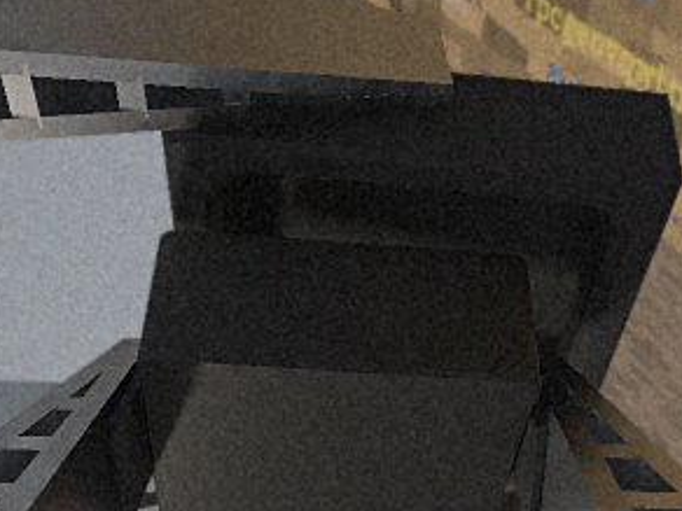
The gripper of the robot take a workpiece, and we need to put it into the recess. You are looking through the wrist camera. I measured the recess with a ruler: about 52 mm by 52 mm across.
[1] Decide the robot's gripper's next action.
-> Swing the workpiece's rear end 3° left, pivoting on its leading end. Move the workpiece 9 mm right. Then push it straight in.
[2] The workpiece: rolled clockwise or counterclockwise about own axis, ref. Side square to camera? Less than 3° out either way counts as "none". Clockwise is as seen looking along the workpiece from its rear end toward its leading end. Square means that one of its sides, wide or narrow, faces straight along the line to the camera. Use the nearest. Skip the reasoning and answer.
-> none
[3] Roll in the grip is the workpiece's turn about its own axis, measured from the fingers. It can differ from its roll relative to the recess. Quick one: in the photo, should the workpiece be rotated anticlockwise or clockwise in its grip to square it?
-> It should be rotated anticlockwise in its grip.
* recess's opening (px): (403, 332)
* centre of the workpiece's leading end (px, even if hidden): (336, 357)
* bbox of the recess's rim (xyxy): [217, 179, 622, 445]
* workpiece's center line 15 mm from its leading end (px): (333, 442)
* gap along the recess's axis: 6 mm
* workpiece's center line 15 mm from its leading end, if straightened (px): (327, 442)
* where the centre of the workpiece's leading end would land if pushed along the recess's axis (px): (340, 325)
